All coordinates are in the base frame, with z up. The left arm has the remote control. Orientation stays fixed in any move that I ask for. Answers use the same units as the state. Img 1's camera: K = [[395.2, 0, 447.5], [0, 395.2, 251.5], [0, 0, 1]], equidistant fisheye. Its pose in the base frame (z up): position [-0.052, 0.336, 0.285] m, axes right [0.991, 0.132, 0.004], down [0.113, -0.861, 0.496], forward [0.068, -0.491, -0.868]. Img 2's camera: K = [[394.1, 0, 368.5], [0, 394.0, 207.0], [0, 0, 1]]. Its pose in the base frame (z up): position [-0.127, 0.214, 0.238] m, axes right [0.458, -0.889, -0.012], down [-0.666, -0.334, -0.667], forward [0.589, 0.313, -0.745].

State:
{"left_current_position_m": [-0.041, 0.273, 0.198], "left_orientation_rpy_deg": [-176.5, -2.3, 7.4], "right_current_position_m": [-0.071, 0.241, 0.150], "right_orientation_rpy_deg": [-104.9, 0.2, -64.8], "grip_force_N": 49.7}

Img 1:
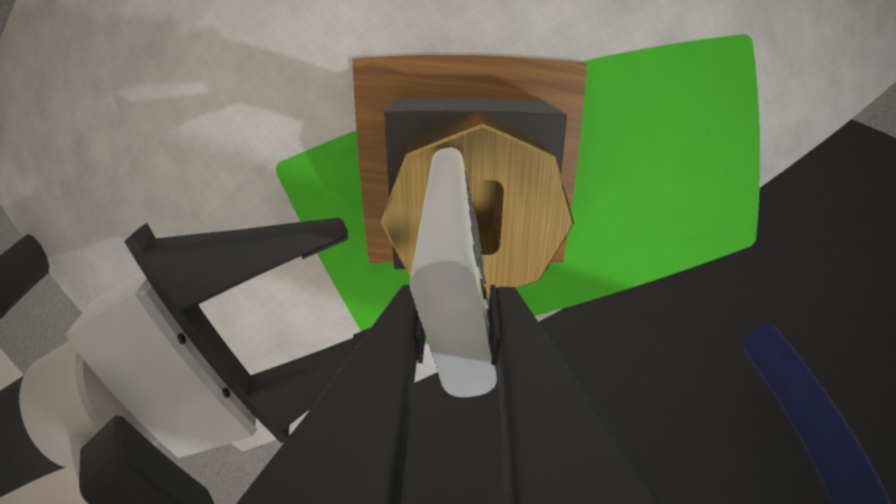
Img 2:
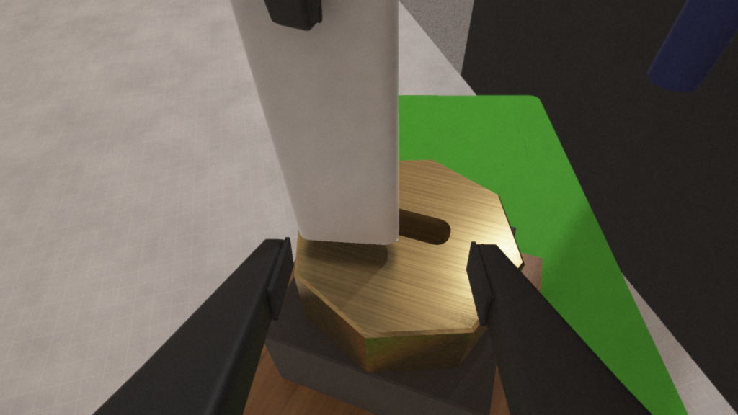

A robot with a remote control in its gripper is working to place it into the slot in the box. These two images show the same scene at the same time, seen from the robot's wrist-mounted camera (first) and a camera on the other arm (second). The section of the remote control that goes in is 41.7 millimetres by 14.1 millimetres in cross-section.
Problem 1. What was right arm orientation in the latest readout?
[-104.9, 0.2, -64.8]
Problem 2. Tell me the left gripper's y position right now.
0.273 m
